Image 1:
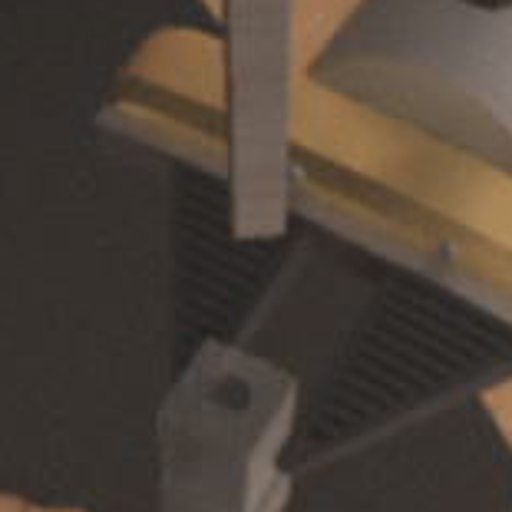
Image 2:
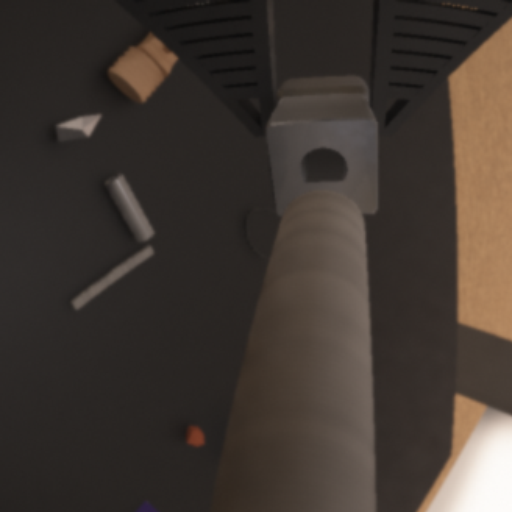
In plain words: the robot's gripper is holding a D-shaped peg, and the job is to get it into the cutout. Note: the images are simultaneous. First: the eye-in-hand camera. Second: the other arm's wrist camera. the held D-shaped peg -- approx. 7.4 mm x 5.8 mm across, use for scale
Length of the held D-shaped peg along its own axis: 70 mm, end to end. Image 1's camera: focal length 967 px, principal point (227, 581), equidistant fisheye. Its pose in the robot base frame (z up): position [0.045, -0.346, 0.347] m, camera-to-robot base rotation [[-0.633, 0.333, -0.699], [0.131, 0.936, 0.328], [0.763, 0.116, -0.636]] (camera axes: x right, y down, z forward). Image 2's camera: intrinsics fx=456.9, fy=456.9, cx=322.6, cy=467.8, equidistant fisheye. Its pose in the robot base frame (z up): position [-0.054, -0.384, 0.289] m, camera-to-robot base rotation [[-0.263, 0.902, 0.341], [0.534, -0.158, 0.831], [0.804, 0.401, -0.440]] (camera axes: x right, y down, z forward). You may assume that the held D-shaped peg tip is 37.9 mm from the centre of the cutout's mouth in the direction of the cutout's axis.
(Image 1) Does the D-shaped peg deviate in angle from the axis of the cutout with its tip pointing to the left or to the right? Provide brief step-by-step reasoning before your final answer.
Tip at (257, 224)
30 mm back along its center line: (256, 56)
If it were straight, that would be at (265, 60)
The difference has a component of 8.5 px to the left
At about 9.05 px/mm, that's 8.5 / 9.05 = 0.9 mm
Its back end leans asin(0.9 / 30) = 2° that way, so its tip points to the right
So: right
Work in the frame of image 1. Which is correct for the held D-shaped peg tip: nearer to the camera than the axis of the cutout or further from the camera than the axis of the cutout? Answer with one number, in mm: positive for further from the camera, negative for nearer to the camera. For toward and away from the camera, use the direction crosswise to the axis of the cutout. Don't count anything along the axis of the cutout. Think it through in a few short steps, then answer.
Image 1: tip at (257, 224), cutout at (227, 395)
Image 2: tip at (322, 227), cutout at (323, 169)
Let g be the gap along the axis, d the offset away from image 1's camera, and s the offset to the right in image 1
s ≈ 3.6 mm
In image 1 it looks 23.5 mm out along the axis: 0.49 g + 0.87 d - 0.02 s = 23.5
In image 2 it looks 5.4 mm out along the axis: 0.32 g - 0.81 d - 0.49 s = 5.4
Solving: g = 37.5 mm, d = 6.0 mm
So: +6.0
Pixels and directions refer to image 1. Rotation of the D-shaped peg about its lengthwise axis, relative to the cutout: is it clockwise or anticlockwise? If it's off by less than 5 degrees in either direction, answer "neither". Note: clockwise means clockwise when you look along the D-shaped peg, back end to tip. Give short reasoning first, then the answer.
Across its tip, its midline runs from (230, 227) to (284, 222)
Matched to the cutout, that would run from (233, 215) to (281, 234)
So it's rolled about 34° anticlockwise
So: anticlockwise
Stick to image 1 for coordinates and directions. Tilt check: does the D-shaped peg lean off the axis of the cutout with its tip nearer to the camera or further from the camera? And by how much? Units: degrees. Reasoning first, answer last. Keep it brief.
If it were straight, the D-shaped peg would be seen about 39° from end-on
It's seen about 41° from end-on
Its back end leans 41 - 39 = 2° further from the camera, so its tip points nearer to the camera
So: nearer, 2 degrees
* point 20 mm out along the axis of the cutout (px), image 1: (228, 330)
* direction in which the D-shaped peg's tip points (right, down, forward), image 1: [0.02, 0.33, 0.94]
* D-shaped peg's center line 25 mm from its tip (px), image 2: (298, 454)
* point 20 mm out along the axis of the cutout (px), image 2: (322, 216)
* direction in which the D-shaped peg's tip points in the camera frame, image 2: [0.05, -0.82, 0.56]
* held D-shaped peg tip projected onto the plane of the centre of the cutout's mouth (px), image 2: (324, 130)
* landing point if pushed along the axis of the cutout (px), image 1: (250, 366)
